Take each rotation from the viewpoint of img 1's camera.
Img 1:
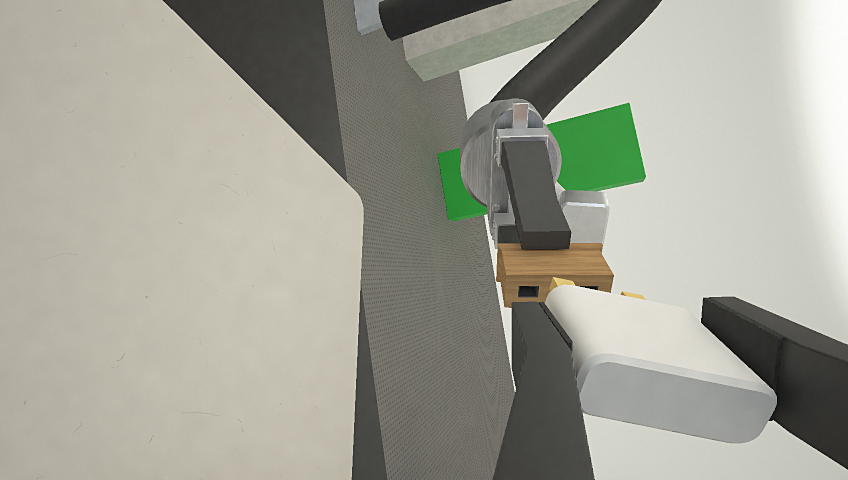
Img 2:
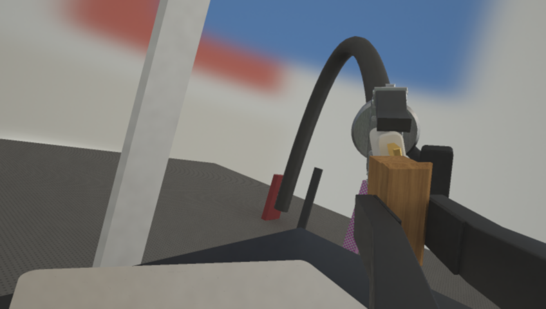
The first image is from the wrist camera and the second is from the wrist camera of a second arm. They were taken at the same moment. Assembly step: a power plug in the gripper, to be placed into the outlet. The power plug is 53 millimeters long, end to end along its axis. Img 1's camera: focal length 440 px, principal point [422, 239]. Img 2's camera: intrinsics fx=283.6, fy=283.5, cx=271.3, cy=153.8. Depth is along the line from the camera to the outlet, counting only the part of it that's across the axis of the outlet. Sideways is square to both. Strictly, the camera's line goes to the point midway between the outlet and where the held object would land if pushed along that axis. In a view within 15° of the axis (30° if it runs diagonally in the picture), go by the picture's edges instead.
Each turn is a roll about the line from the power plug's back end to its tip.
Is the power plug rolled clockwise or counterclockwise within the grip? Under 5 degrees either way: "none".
Clockwise
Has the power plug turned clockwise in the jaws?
Yes
